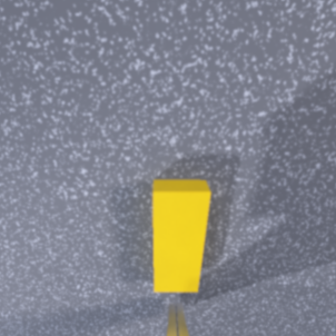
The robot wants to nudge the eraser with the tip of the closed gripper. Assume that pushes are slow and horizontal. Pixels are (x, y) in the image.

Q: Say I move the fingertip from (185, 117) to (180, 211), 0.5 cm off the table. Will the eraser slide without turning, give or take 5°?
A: Yes.

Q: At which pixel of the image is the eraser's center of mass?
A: (177, 240)
